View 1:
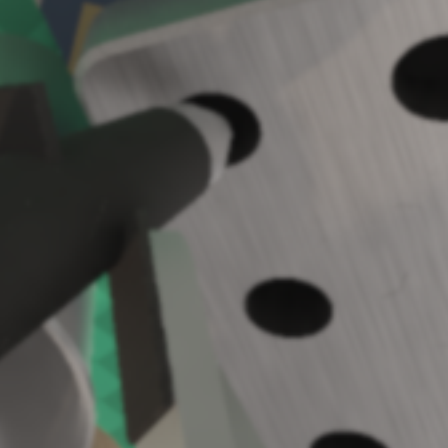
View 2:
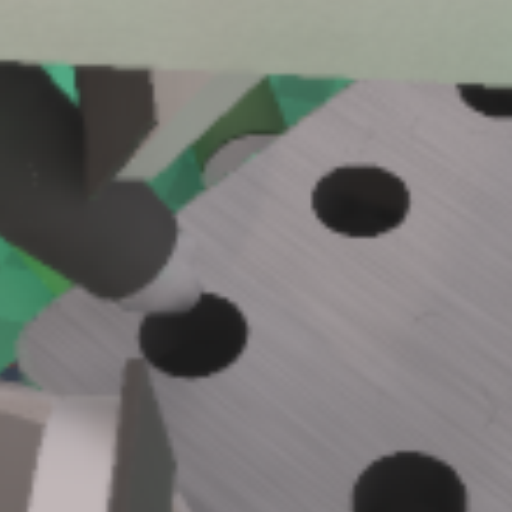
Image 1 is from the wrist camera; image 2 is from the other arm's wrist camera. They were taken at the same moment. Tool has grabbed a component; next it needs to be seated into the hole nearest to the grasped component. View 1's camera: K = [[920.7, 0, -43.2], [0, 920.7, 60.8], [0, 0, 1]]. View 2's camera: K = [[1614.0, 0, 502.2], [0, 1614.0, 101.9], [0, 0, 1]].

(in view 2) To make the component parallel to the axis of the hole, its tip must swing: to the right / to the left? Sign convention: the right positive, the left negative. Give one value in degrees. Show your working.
Tip at [184, 295]
30 mm back along its center line: [33, 169]
If it were straight, that would be at [171, 131]
The difference has a component of 142.1 px to the left
At about 8.87 px/mm, that's 142.1 / 8.87 = 16.0 mm
Its rear end leans asin(16.0 / 30) = 32° that way, so its tip points to the right
Final answer: -32
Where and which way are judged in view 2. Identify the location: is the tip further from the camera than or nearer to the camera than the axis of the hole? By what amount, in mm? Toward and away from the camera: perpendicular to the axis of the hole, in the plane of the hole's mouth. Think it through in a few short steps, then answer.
View 2: tip at [184, 295], hole at [193, 334]
View 1: tip at [213, 130], hole at [212, 131]
Let g be the gap along the axis, d the offset away from view 2's camera, and s the offset to the right in view 2
s ≈ -0.8 mm
In view 2 it looks 5.0 mm out along the axis: 0.61 g + 0.79 d = 5.0
In view 1 it looks -0.1 mm out along the axis: 0.58 g - 0.78 d + 0.24 s = -0.1
Solving: g = 4.3 mm, d = 3.0 mm
Final answer: 3.0 mm further
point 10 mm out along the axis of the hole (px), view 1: [209, 171]
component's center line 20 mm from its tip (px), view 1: [128, 176]
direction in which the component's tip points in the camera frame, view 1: [0.73, -0.25, 0.63]
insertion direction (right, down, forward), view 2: [-0.09, 0.72, 0.69]
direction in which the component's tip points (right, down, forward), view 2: [0.45, 0.57, 0.69]
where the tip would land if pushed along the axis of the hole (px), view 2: [185, 316]
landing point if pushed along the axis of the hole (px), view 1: [215, 113]
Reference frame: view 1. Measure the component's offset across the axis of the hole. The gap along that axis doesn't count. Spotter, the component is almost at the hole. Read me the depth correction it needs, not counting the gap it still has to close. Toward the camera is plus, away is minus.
-3.1 mm
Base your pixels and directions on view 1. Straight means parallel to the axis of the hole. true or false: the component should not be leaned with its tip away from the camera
true
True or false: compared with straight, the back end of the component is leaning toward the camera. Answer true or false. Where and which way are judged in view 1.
true
